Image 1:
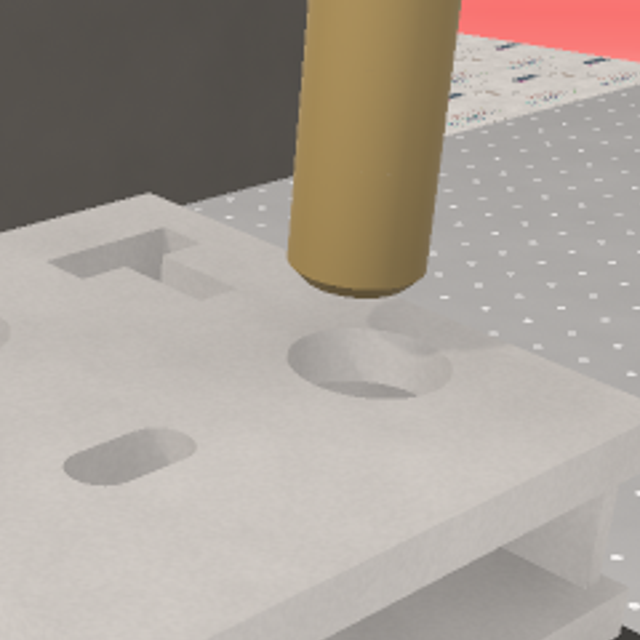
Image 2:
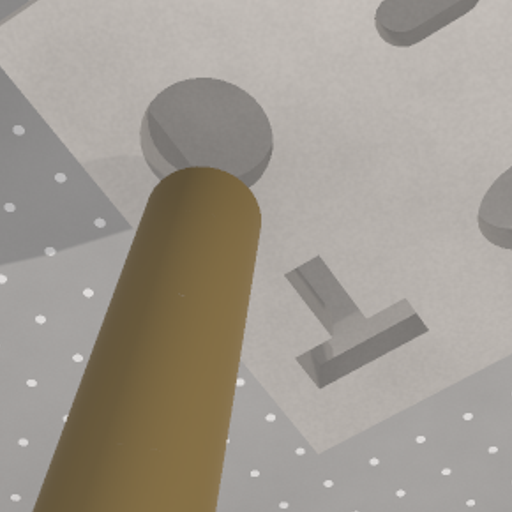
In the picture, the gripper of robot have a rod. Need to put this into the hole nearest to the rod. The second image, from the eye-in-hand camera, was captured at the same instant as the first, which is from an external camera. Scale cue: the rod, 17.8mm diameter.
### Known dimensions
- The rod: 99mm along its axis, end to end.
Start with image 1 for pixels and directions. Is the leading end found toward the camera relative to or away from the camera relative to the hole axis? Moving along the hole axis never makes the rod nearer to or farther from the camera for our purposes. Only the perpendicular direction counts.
away
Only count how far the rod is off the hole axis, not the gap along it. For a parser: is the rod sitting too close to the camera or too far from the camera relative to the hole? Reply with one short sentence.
It is too far from the camera.
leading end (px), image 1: [355, 277]
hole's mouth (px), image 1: [369, 362]
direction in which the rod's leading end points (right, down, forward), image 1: [-0.07, 0.82, 0.56]
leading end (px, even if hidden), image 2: [205, 213]
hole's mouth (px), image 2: [206, 140]
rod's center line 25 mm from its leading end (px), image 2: [182, 297]
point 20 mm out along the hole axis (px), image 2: [189, 196]
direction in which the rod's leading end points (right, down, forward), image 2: [0.00, -0.42, 0.91]
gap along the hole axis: 7.7 mm
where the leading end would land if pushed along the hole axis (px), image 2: [210, 191]
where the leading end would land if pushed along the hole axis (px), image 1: [349, 333]
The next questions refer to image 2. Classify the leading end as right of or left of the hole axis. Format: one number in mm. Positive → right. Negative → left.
2.8
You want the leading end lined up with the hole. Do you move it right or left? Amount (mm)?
left, 2.8 mm
